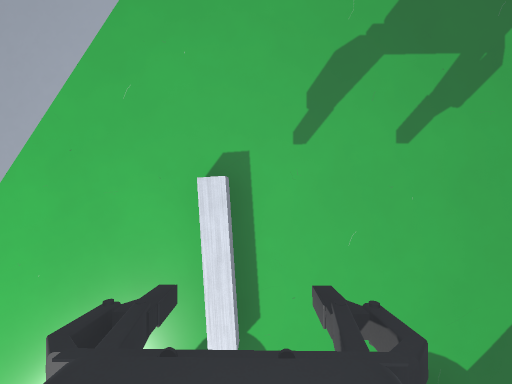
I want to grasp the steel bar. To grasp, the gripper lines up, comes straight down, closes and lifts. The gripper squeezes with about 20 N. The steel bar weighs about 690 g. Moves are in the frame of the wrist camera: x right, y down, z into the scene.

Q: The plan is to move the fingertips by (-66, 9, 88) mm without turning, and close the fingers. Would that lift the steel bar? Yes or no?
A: No

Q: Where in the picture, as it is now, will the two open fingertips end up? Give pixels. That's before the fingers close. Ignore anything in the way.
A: (138, 264) and (219, 264)

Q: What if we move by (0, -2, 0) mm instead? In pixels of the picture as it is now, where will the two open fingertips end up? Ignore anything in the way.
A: (177, 290) and (312, 290)

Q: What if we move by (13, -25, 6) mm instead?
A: (202, 247) and (331, 248)
